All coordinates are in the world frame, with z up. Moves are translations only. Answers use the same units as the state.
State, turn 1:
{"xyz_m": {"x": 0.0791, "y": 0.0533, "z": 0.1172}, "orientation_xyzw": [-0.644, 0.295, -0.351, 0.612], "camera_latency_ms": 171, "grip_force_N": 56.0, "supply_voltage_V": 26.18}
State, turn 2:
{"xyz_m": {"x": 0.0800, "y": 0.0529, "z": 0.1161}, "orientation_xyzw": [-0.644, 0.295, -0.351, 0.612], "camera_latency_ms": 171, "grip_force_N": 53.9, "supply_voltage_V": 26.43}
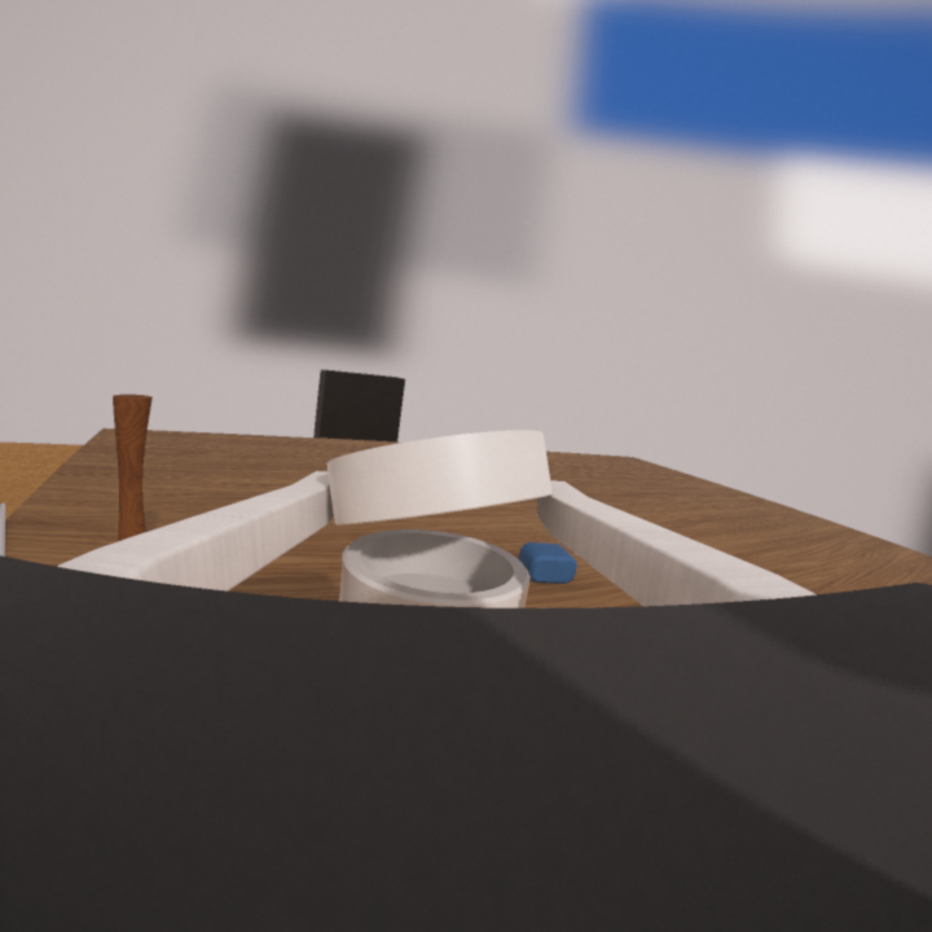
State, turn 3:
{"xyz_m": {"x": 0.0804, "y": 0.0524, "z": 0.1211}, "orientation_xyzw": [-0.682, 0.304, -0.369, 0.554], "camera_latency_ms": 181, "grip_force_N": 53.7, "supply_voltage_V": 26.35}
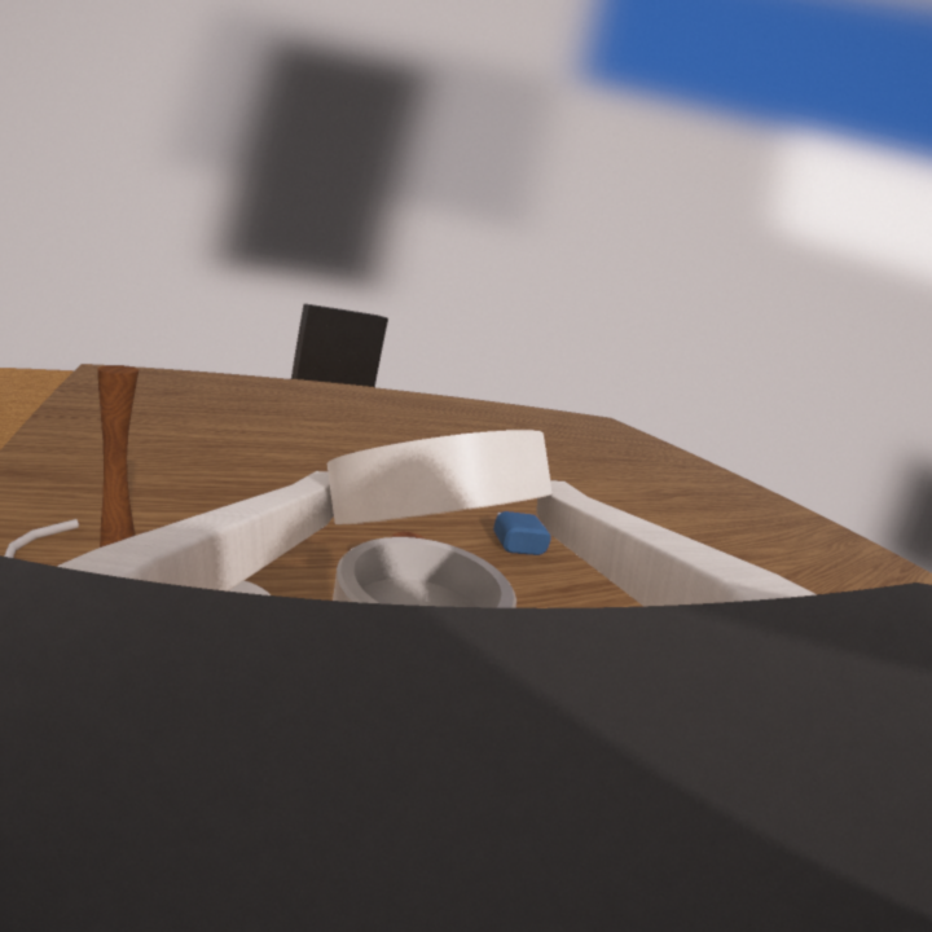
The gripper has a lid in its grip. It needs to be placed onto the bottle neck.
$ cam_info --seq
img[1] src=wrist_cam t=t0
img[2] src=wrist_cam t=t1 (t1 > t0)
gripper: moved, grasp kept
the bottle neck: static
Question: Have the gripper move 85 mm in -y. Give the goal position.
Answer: {"x": 0.0804, "y": -0.0326, "z": 0.1211}
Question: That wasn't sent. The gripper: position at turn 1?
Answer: {"x": 0.0791, "y": 0.0533, "z": 0.1172}
